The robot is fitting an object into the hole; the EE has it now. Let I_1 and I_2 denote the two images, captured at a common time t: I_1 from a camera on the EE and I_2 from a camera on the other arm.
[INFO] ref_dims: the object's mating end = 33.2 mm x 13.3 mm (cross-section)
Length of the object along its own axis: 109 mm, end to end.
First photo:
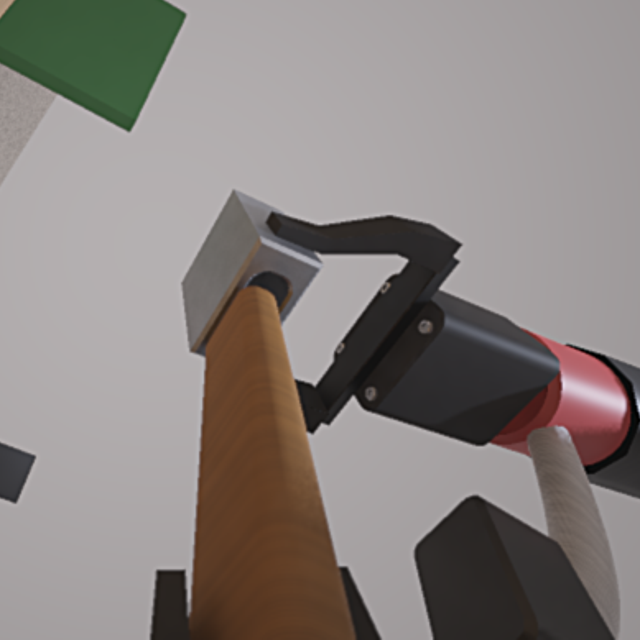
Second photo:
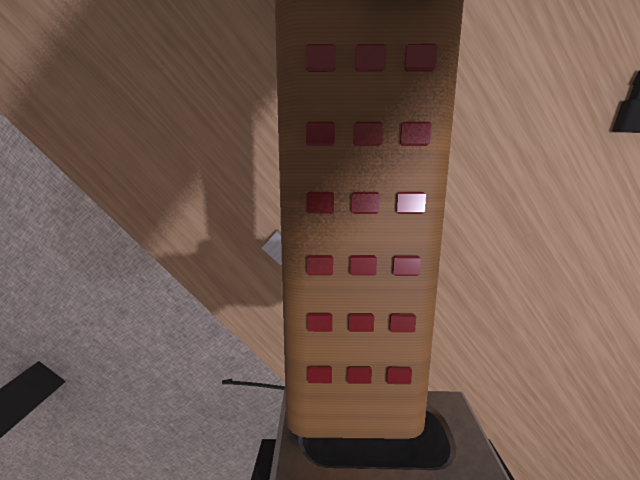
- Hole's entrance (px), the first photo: [252, 316]
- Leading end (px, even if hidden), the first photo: [239, 326]
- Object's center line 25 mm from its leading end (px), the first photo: [242, 369]
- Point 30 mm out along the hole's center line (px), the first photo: [273, 374]
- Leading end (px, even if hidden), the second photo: [353, 416]
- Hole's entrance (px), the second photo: [374, 430]
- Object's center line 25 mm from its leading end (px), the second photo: [356, 323]
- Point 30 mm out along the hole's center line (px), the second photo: [385, 326]
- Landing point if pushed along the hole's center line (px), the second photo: [353, 419]
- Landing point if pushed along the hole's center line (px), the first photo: [238, 324]
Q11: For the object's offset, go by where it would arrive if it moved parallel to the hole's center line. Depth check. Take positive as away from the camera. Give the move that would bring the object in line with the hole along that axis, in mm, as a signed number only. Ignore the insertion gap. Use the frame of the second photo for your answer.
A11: -1.5
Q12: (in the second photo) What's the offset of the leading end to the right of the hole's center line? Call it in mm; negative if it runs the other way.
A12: -5.2
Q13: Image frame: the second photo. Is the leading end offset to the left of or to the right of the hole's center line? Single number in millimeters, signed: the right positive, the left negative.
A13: -5.2
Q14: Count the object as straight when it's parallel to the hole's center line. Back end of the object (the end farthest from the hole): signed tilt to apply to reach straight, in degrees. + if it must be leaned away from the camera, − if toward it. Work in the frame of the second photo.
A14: -8.7°
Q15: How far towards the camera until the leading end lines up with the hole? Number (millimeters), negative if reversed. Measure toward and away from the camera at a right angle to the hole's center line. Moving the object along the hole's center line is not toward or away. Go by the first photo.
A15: 1.6
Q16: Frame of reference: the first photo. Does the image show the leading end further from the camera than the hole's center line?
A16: Yes
